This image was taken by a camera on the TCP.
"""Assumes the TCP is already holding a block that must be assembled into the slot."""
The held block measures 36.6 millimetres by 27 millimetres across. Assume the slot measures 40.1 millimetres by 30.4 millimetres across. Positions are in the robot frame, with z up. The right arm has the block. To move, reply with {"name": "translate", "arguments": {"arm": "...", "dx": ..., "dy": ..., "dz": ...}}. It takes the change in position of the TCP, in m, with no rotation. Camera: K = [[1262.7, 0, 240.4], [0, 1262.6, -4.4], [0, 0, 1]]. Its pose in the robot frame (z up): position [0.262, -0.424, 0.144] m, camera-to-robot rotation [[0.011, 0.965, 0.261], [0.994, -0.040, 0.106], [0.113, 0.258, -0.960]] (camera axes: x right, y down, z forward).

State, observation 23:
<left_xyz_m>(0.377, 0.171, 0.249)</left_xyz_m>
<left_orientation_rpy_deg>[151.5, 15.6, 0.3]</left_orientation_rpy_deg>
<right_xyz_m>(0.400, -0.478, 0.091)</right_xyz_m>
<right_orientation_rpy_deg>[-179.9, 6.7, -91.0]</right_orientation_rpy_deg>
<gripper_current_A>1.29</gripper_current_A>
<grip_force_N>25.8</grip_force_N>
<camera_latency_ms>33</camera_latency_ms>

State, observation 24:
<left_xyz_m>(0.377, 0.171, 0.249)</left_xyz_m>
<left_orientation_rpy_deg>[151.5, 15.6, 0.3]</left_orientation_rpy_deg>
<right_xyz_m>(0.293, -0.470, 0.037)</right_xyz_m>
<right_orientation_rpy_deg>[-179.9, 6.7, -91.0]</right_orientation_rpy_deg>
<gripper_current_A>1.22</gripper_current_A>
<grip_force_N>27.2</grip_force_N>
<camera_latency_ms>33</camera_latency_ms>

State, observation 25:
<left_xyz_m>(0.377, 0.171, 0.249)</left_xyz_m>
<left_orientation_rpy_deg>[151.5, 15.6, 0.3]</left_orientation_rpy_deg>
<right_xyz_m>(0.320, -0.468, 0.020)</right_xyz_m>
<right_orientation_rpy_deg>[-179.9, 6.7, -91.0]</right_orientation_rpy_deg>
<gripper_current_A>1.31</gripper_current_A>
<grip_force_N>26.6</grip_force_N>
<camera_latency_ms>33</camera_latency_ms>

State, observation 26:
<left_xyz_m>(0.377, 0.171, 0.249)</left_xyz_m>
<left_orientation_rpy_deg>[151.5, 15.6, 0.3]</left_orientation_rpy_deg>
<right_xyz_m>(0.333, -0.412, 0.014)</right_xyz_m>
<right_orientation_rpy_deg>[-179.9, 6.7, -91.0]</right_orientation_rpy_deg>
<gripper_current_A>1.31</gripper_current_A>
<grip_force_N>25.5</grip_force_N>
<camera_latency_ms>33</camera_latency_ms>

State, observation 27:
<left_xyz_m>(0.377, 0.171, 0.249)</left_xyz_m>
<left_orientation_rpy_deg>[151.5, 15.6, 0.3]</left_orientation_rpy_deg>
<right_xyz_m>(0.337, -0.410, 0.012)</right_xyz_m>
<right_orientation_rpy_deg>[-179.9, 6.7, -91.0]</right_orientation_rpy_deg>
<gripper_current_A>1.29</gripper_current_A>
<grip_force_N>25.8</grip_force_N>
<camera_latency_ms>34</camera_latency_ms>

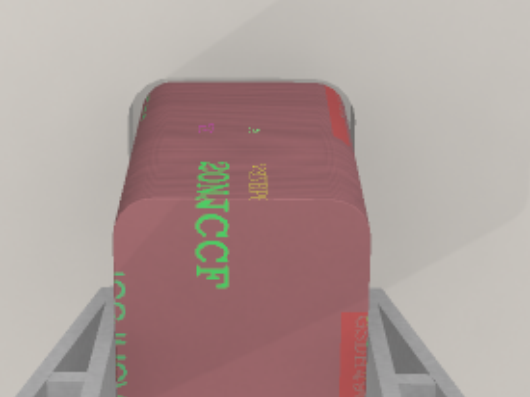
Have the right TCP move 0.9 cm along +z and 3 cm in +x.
{"name": "translate", "arguments": {"arm": "right", "dx": 0.030, "dy": 0.000, "dz": 0.009}}
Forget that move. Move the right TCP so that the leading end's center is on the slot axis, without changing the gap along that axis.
{"name": "translate", "arguments": {"arm": "right", "dx": 0.002, "dy": 0.000, "dz": 0.000}}
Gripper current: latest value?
1.29 A
